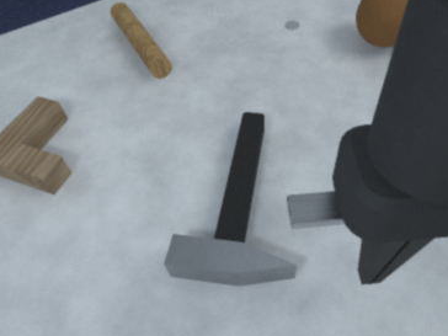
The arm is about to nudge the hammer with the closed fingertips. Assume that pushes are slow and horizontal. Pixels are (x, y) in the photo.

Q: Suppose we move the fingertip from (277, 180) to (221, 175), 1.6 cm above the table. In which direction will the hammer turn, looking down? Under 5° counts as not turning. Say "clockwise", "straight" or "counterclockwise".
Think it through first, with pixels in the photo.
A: In the photo, it goes mostly left.
The center of mass is at (222, 252).
The push's line passes above the center of mass.
Pushing left, above the center of mass, turns it counterclockwise.
Answer: counterclockwise
